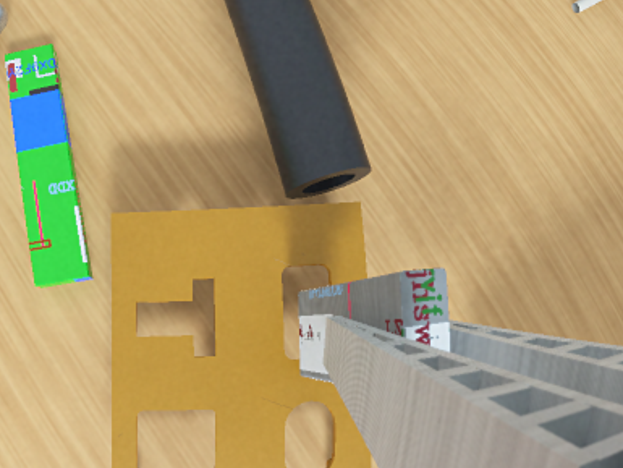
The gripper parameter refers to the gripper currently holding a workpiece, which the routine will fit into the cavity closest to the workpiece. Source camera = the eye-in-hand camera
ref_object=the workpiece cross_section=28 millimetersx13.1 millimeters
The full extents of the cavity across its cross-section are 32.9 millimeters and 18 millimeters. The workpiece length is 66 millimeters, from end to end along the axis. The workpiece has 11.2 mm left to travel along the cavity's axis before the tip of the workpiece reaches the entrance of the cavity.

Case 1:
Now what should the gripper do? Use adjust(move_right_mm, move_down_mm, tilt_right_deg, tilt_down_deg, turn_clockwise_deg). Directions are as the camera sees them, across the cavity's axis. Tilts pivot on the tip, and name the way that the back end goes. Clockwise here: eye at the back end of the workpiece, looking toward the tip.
adjust(-0.4, -7.4, -9, -1, 0)
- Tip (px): (317, 332)
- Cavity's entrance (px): (308, 311)
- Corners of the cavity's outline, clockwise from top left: (281, 266), (330, 263), (334, 356), (284, 360)
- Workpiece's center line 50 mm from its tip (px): (392, 332)
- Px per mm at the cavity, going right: 2.8
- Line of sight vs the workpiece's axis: 23 degrees
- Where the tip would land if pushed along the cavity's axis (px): (310, 332)
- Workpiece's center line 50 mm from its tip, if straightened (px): (363, 330)
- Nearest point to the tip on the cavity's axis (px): (315, 310)
